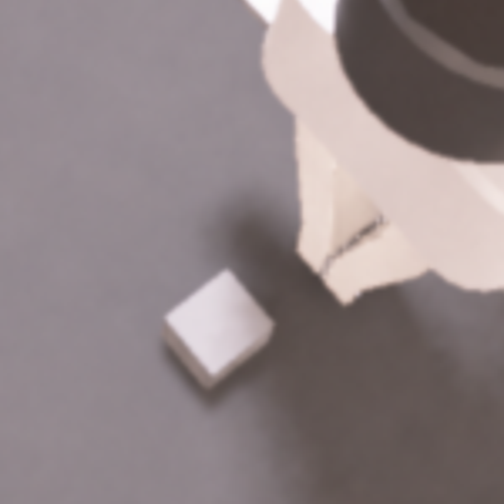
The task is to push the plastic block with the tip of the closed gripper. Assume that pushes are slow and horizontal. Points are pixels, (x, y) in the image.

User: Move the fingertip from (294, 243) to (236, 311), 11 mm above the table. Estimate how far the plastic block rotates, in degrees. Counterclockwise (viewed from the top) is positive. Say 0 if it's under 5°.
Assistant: 0
